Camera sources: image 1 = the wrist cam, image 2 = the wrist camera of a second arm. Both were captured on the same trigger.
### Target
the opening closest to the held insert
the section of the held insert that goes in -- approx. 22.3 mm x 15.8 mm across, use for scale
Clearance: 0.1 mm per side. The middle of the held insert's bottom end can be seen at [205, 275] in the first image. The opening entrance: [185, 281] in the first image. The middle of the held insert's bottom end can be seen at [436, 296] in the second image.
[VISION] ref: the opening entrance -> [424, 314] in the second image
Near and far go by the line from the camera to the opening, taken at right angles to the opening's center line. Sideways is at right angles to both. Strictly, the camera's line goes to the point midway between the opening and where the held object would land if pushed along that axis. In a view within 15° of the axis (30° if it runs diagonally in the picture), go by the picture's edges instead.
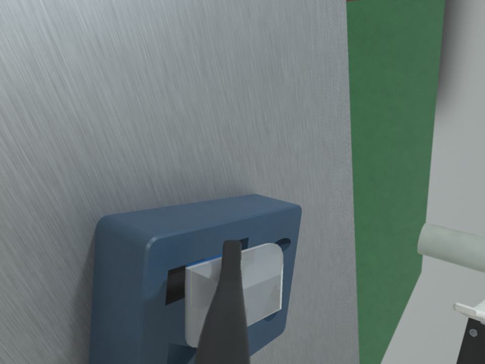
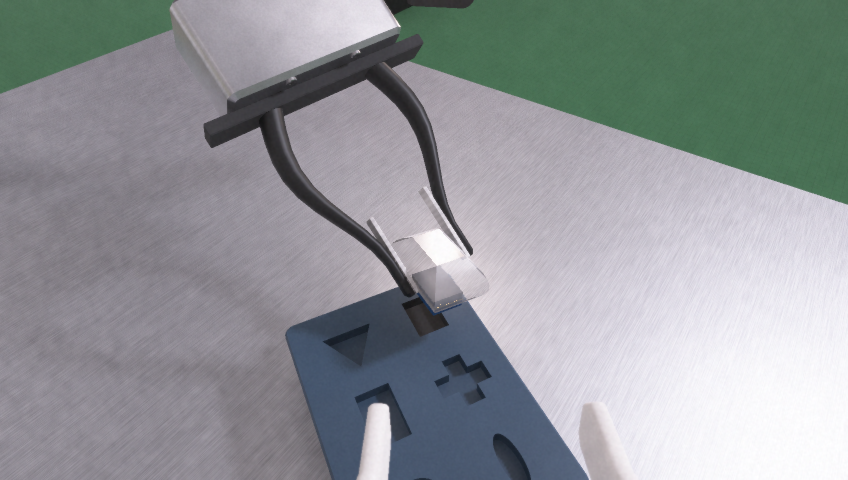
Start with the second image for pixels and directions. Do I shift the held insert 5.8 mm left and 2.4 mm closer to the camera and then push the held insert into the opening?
Not yet. Swing the held insert's tail end 8° closer to the camera, pivoting on its leading end. Turn it 2° clockwise, as seen from its tail end. Then make that move, and guide it straight in.
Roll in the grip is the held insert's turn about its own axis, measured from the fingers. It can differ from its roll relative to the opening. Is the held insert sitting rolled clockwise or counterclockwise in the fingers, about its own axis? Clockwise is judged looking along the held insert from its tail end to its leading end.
Clockwise
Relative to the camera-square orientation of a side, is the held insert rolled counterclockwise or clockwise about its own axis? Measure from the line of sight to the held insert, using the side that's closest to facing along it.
Counterclockwise
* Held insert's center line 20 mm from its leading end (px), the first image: [238, 290]
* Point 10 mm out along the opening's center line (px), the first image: [202, 289]
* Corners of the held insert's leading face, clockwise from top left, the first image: [185, 264], [224, 253], [223, 285], [185, 300]
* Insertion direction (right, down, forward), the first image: [-0.79, -0.19, 0.59]
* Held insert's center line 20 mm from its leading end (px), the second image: [437, 265]
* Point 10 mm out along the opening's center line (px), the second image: [424, 301]
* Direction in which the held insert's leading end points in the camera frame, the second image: [0.00, 0.81, 0.59]
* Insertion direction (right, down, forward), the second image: [0.02, 0.72, 0.70]
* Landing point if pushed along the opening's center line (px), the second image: [436, 310]
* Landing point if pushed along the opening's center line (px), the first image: [187, 267]
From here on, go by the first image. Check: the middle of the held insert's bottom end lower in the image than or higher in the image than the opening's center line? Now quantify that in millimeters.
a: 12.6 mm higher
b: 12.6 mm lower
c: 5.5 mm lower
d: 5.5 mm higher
d
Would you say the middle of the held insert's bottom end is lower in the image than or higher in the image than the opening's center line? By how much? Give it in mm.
5.5 mm higher
